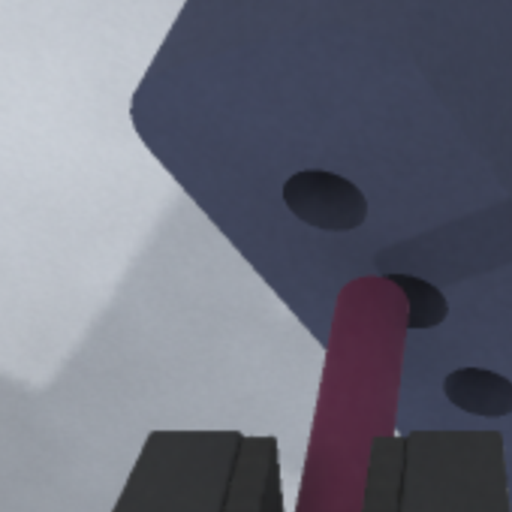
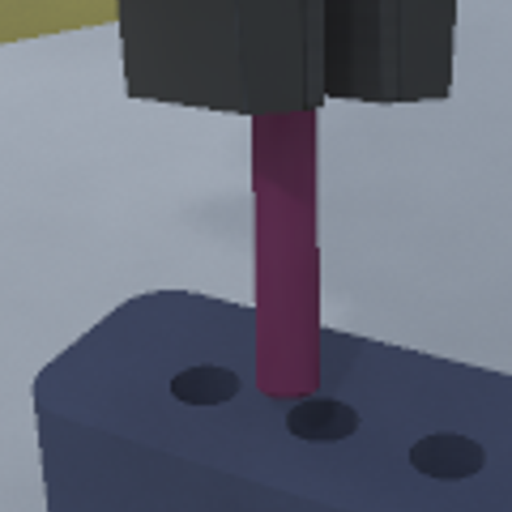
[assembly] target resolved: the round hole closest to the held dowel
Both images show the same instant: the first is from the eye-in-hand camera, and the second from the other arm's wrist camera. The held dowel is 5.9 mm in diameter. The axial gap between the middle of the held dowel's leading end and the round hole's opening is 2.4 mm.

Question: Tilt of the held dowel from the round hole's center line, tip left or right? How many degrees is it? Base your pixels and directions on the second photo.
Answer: 0°
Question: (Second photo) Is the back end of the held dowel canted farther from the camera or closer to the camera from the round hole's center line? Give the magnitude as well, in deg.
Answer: 19° farther
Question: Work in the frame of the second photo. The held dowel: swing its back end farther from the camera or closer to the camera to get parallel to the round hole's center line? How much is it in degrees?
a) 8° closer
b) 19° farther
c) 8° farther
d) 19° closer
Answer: d
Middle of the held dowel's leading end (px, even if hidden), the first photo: (373, 301)
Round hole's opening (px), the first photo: (407, 301)
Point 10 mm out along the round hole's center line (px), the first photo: (375, 402)
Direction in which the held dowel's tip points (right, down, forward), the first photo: [-0.01, -0.42, 0.91]
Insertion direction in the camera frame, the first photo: [0.18, -0.64, 0.74]
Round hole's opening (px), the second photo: (322, 420)
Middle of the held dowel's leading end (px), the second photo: (288, 393)
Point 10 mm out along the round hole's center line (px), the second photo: (322, 328)
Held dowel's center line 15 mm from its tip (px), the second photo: (286, 232)
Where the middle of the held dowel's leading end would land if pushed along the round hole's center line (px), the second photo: (288, 414)
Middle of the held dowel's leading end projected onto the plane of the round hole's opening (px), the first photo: (381, 278)
